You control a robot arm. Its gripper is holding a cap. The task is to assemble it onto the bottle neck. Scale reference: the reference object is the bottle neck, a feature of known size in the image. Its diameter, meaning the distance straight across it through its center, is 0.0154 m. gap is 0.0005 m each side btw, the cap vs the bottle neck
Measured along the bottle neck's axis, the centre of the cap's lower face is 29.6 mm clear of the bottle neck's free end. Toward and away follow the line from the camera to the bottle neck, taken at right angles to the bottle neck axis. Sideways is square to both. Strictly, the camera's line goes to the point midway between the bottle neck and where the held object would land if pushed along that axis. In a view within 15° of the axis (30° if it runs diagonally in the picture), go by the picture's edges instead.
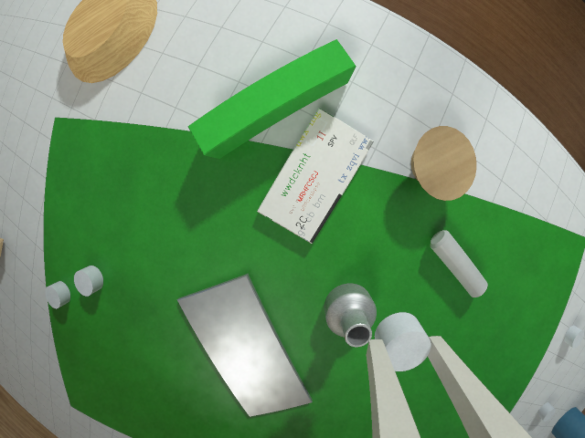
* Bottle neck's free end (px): [358, 335]
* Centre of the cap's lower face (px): [397, 331]
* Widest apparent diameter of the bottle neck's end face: 28 px
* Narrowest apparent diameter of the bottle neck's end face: 23 px
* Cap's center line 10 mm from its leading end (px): [403, 345]
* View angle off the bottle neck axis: 33°
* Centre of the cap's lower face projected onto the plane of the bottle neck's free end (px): [380, 304]

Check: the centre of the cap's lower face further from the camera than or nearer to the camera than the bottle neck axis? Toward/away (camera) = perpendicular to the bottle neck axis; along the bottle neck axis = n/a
Nearer

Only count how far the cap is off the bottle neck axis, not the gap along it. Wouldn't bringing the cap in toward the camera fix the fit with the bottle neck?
No

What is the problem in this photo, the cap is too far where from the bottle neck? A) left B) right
B
